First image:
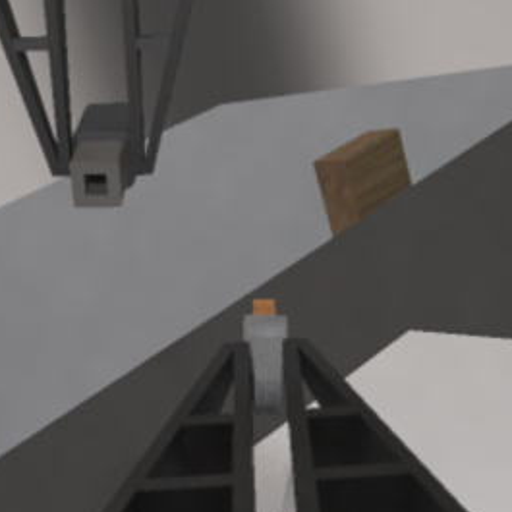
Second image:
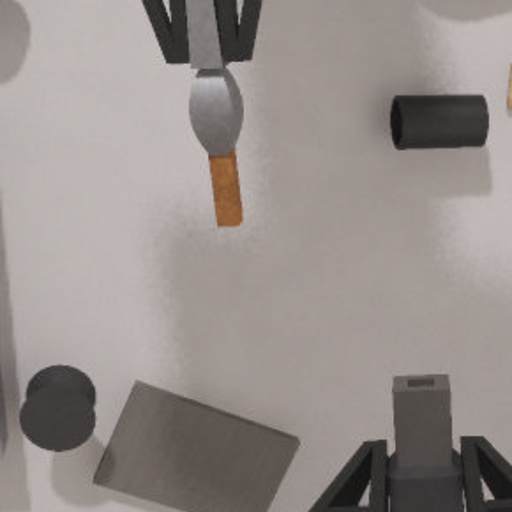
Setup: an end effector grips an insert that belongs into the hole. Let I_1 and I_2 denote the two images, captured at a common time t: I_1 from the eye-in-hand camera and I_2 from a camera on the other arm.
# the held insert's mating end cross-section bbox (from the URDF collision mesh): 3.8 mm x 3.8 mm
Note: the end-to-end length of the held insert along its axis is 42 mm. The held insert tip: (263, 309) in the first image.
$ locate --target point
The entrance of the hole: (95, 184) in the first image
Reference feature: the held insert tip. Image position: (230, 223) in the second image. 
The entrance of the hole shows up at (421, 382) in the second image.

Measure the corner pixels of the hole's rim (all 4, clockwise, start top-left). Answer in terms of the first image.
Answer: (83, 174), (106, 173), (108, 195), (85, 195)

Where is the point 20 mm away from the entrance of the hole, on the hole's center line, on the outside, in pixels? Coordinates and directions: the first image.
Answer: (83, 223)

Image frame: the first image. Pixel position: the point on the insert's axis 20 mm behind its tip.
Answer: (265, 346)

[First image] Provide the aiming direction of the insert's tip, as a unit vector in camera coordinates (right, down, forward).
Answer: [-0.03, -0.31, 0.95]

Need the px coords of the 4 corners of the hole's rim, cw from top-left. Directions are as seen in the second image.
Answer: (407, 379), (433, 378), (434, 385), (407, 386)

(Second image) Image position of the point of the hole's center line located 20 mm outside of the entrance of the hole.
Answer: (415, 259)

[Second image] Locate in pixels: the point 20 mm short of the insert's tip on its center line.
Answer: (215, 101)

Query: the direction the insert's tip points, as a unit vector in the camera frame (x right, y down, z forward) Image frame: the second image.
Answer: [0.03, 0.89, 0.45]

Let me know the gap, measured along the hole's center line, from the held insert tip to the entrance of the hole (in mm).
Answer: 25

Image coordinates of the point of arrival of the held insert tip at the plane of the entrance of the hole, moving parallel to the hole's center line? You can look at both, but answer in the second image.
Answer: (244, 367)

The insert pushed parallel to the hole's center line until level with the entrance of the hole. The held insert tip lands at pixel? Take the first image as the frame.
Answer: (259, 252)

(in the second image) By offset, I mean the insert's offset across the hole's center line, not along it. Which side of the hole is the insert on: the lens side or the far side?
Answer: the far side

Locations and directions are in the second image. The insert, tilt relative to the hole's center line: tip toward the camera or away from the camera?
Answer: away

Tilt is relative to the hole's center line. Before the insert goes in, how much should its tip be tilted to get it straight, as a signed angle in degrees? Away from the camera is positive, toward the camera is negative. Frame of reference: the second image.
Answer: -9°
